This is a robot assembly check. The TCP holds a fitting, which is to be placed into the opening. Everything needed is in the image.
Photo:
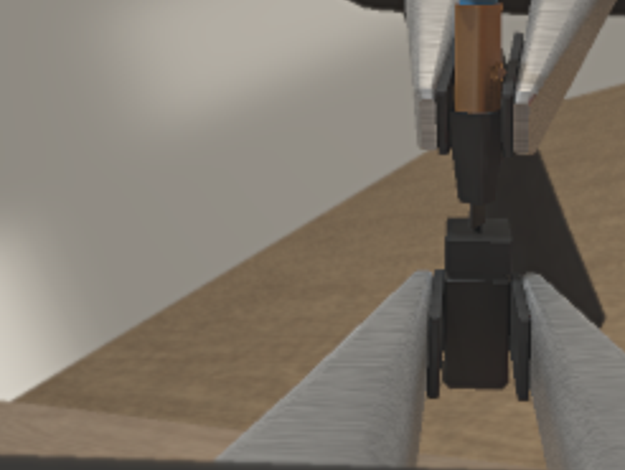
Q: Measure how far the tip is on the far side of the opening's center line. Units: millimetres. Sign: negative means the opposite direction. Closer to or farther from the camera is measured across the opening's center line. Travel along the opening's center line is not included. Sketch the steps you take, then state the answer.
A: Tip at (476,226), opening at (477,229)
Gap along the axis ≈ 1.0 mm
Pushed straight in, it lands at (476,231)
Its miss has a component of 2.3 px nearer to the camera
Scale that way ≈ 1.46 px/mm
Offset = 2.3 / 1.46 = 1.6 mm
=> -1.6

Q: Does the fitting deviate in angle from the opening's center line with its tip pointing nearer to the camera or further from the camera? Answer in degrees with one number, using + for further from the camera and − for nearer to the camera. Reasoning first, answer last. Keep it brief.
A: If it were straight, the fitting would be seen about 75° from end-on
It's seen about 74° from end-on
Its rear end leans 75 - 74 = 1° nearer to the camera, so its tip points further from the camera
=> +1
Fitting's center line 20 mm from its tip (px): (477,120)
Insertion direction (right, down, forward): [-0.02, 1.00, 0.07]
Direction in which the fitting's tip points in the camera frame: [-0.01, 1.00, 0.07]
